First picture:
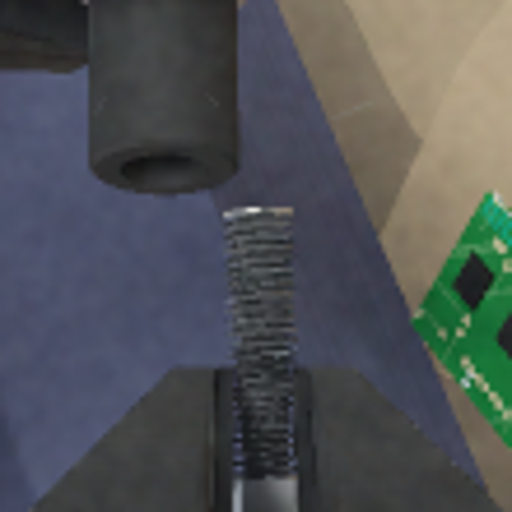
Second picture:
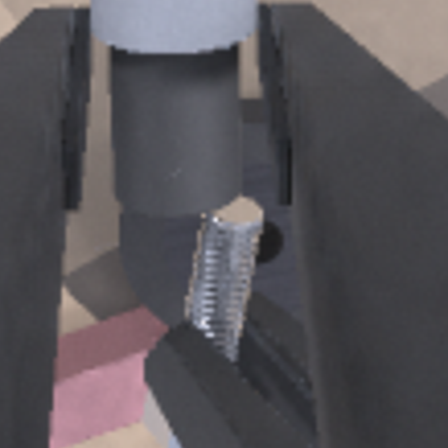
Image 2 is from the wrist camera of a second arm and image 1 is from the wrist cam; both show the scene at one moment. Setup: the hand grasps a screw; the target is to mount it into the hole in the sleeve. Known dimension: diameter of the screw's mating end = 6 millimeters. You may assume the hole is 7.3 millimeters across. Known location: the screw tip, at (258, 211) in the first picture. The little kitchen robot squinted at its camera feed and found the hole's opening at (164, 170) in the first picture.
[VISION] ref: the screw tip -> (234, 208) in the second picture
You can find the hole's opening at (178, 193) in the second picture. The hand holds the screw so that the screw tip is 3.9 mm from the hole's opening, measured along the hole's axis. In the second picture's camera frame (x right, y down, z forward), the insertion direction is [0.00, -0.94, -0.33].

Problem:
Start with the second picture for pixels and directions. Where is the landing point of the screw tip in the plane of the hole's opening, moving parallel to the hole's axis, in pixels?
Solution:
(233, 171)
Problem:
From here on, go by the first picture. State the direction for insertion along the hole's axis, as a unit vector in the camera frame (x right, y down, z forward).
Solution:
[-0.03, -0.97, 0.24]
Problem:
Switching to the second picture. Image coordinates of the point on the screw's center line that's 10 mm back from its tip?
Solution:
(218, 293)
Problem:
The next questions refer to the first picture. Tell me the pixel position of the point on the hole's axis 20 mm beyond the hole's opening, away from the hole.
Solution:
(165, 406)
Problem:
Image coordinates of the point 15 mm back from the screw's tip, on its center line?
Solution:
(263, 395)
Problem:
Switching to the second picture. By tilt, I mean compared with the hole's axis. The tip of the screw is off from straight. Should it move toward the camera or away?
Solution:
away
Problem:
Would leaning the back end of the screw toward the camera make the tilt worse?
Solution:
No
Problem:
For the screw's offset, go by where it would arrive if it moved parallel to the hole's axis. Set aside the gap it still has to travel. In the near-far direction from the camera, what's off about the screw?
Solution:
It's too far from the camera.
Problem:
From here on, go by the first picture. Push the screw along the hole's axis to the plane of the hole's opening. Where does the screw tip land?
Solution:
(257, 165)
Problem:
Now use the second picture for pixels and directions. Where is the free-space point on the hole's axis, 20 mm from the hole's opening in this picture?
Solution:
(182, 382)
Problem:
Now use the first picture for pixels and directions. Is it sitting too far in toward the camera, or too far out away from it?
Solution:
Too far in toward the camera
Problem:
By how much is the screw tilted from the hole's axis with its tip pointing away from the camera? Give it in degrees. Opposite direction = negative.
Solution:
-13
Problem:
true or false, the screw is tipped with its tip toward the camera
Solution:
true
